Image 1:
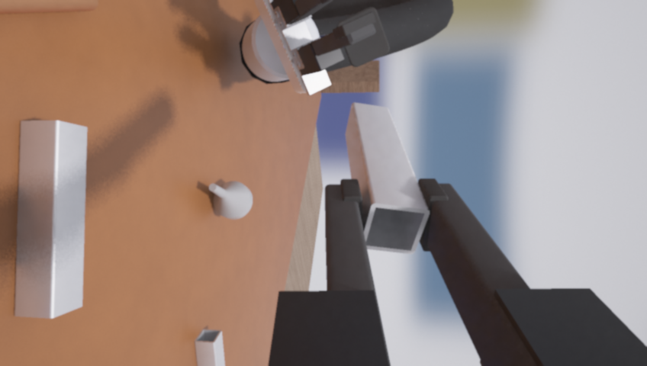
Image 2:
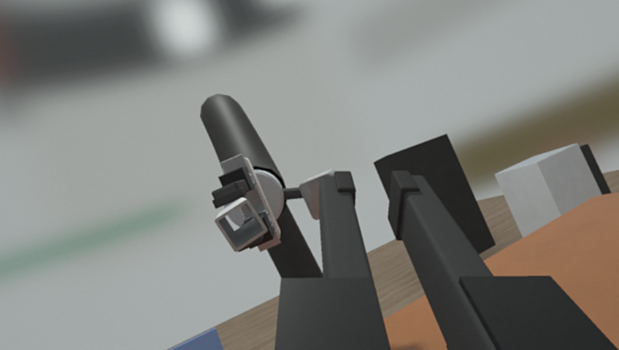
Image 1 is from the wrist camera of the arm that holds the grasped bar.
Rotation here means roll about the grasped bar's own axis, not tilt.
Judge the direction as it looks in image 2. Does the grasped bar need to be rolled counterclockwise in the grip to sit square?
no
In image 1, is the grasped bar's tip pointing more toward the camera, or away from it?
away
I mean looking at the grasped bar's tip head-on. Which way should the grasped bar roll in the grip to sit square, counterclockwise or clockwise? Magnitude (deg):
clockwise, 9°
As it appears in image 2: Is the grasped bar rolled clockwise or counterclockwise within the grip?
counterclockwise
